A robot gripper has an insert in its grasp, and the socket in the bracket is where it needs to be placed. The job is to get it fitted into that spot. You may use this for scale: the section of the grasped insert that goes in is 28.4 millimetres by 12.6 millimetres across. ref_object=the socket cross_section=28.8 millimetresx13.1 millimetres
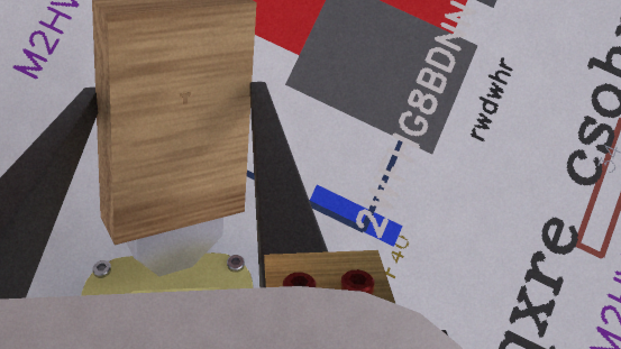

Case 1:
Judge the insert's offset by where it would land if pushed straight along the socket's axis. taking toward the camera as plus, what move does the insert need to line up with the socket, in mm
+7.4 mm
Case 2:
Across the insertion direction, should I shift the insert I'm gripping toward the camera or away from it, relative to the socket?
I should shift it toward the camera.
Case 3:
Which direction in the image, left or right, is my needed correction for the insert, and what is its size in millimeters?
Left, 1.6 mm
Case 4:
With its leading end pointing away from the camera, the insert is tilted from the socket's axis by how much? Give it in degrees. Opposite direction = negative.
-15
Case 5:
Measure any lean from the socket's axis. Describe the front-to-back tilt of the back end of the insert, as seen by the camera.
Leaning away from the camera
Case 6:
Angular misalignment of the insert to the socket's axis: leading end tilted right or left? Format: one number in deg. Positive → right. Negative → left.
-7
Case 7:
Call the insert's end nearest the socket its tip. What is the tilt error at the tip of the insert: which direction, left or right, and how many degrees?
Left, 7°
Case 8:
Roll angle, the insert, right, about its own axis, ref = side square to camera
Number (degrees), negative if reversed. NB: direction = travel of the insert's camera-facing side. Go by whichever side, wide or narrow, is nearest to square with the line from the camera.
21
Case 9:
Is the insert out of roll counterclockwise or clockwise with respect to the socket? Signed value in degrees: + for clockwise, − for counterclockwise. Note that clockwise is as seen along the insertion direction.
-25
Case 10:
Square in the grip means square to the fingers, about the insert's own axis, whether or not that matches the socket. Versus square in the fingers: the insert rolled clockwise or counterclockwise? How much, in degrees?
Counterclockwise, 26 degrees
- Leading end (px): (173, 266)
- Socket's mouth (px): (174, 309)
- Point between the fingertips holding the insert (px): (176, 91)
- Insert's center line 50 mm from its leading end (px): (174, 124)
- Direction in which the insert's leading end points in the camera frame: [-0.06, 0.93, 0.37]
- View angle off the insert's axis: 51 degrees
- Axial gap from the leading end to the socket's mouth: 11.6 mm
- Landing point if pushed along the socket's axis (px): (176, 288)
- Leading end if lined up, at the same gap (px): (171, 288)
